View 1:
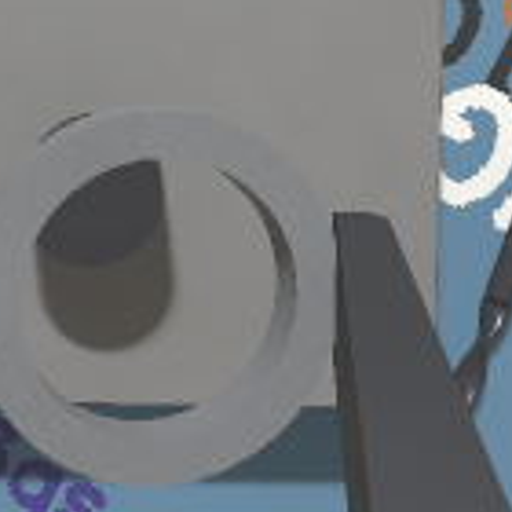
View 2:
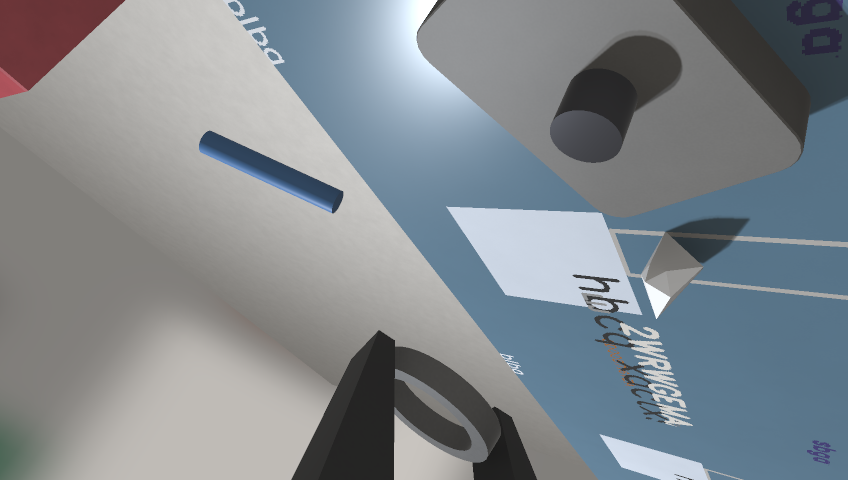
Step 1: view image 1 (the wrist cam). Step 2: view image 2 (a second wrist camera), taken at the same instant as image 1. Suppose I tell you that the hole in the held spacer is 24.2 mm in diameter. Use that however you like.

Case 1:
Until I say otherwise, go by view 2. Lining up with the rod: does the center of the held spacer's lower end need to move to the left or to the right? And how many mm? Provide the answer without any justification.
8.6 mm right
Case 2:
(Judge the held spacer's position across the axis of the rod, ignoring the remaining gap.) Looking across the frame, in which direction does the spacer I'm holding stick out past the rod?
To the left.
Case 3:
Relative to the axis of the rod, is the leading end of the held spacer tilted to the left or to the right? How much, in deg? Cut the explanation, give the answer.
11 degrees right
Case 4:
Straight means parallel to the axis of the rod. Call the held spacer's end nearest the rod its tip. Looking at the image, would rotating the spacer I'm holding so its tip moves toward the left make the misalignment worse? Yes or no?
No
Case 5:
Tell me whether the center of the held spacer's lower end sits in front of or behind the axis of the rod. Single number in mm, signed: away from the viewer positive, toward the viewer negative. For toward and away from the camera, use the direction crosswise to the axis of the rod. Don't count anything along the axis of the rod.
-2.7
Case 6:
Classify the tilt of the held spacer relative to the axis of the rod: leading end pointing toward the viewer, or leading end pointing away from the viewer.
Away
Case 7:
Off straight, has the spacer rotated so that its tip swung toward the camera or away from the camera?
Away from the camera
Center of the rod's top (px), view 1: (90, 193)
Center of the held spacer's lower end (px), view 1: (145, 286)
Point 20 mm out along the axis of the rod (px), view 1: (83, 210)
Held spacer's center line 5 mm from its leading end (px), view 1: (158, 297)
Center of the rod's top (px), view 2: (585, 137)
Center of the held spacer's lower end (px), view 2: (440, 394)
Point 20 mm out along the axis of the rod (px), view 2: (564, 187)
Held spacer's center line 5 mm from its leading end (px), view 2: (428, 411)
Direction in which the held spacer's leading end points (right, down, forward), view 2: [0.57, -0.64, 0.52]
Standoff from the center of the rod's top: 89.4 mm
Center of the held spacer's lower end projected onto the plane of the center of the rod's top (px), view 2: (560, 122)
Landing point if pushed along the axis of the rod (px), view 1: (149, 180)
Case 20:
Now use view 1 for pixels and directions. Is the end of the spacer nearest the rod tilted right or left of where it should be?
left
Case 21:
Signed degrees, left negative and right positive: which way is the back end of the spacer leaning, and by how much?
+13°
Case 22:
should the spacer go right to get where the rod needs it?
no
